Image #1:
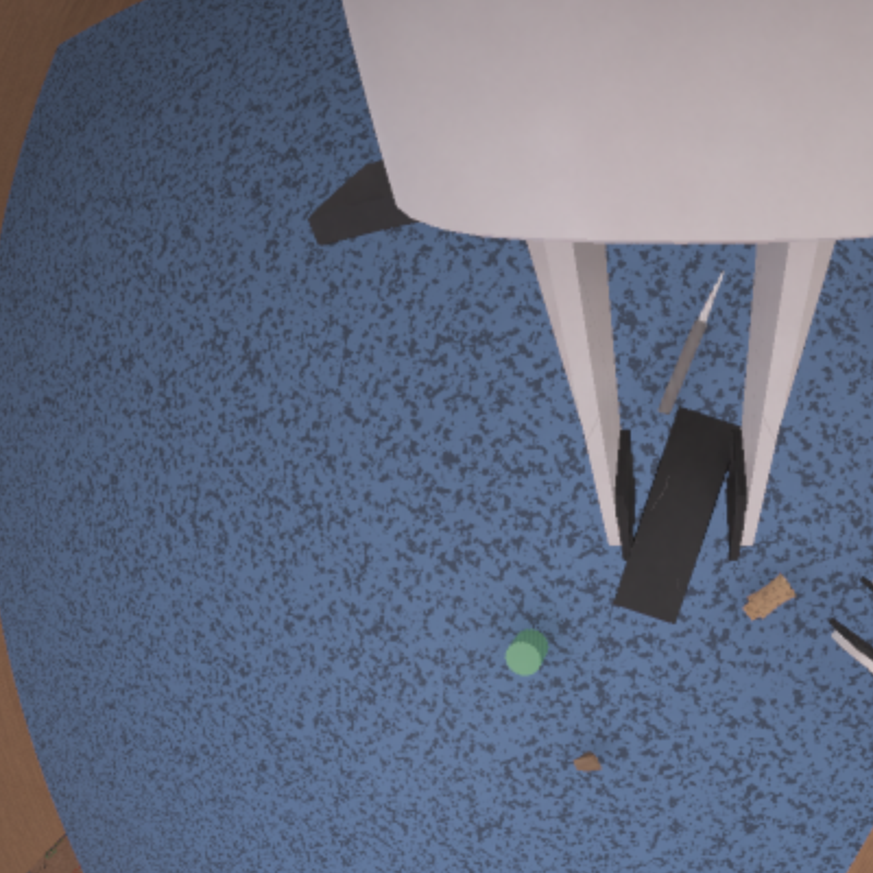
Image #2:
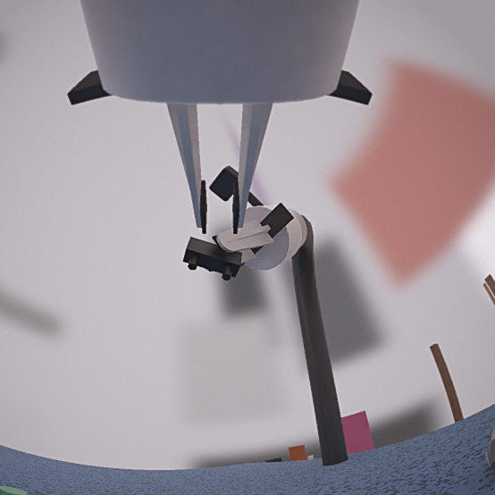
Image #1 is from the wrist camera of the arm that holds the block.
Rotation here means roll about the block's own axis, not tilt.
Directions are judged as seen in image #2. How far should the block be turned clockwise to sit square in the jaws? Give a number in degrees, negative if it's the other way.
18
